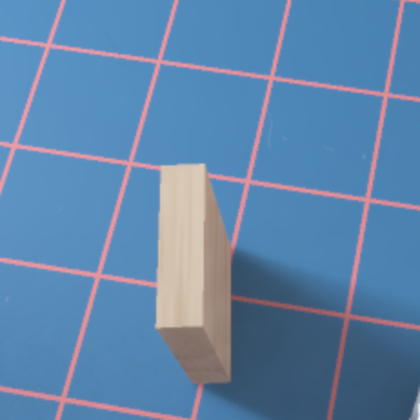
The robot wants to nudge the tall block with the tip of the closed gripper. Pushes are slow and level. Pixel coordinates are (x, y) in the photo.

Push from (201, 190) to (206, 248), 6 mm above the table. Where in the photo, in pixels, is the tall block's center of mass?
(198, 281)

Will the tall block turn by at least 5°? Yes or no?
No
